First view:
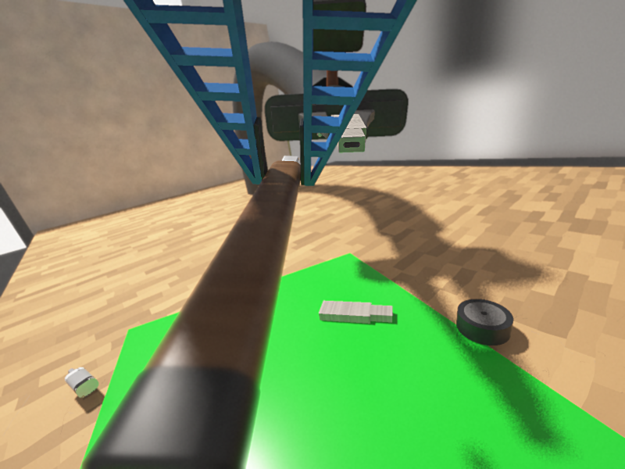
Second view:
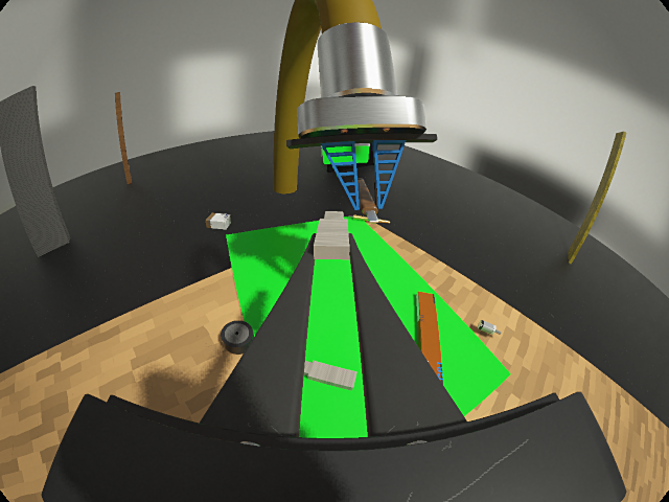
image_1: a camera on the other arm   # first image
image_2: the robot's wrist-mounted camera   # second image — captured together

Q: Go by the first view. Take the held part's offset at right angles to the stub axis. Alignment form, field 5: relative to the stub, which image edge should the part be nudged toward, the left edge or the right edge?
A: Left edge

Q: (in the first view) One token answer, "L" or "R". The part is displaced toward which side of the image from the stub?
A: R

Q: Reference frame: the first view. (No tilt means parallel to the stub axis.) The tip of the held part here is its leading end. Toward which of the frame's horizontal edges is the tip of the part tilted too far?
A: Toward the bottom edge

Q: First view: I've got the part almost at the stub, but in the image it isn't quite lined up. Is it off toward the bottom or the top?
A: top

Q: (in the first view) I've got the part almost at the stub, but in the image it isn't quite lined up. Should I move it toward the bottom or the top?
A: bottom

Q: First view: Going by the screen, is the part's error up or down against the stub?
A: The error is up on the screen.
